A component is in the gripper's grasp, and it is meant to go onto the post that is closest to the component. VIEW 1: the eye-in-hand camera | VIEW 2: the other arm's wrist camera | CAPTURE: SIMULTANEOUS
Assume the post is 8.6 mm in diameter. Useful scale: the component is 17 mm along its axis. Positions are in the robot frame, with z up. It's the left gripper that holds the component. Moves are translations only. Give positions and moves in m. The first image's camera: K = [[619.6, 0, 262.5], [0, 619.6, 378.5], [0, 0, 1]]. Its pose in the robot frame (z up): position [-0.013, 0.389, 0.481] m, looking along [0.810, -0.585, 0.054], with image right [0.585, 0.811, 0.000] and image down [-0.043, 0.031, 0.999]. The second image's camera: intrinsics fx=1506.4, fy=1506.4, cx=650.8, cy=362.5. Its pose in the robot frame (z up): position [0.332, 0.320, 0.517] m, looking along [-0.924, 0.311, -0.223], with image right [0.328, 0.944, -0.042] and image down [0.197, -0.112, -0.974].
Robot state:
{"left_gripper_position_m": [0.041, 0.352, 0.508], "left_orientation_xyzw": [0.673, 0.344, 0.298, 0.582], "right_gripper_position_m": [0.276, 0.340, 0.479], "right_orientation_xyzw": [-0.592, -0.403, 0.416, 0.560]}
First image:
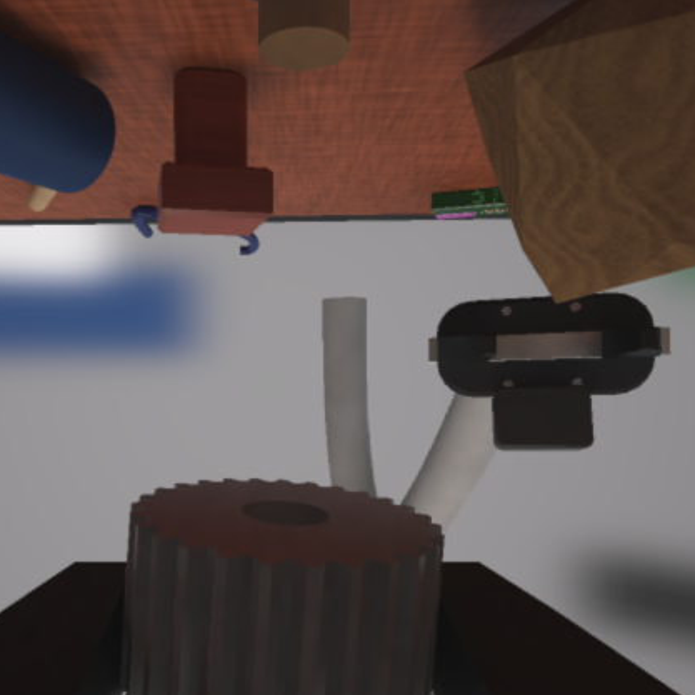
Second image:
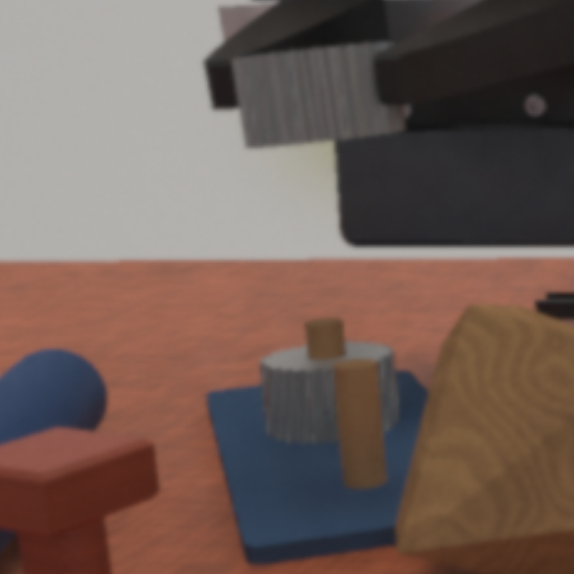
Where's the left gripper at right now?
[0.041, 0.352, 0.508]
